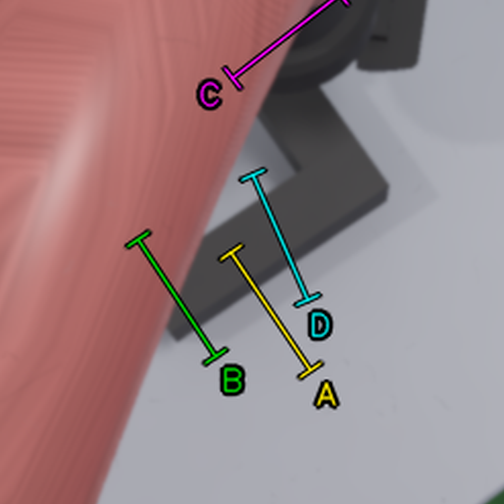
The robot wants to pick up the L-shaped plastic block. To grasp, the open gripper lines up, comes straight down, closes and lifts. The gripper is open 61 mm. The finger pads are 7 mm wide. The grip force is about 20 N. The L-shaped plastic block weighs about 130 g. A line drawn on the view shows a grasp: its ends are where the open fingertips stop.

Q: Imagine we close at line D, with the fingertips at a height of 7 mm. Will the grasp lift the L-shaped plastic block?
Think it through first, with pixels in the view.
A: Open fingertips: (253, 175) and (307, 299)
Way in: clear.
The fingers overlap it by 28 mm from their tips.
Width at the pads: 27 mm
Once gripped, the pads press on it about 10° from head-on.
Weight: about 130 g
Center of mass: (275, 203), 11 mm horizontally from the middle of where it's gripped
The pads can hold that.
Answer: Yes
